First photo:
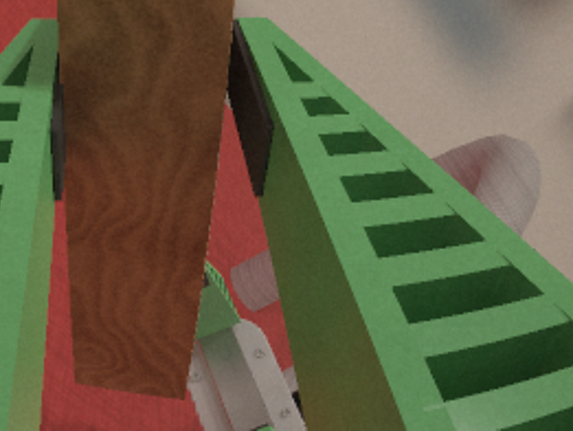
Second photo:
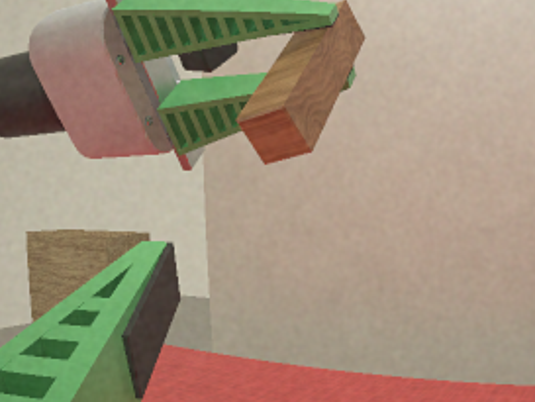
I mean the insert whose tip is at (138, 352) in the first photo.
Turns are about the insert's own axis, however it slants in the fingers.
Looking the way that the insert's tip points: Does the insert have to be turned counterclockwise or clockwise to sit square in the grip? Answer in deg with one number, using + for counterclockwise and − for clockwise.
12
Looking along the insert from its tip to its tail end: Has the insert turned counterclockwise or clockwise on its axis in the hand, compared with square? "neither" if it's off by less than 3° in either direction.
counterclockwise
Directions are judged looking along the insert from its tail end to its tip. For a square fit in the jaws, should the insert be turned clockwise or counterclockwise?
counterclockwise
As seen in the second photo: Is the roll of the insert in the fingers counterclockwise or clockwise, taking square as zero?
counterclockwise
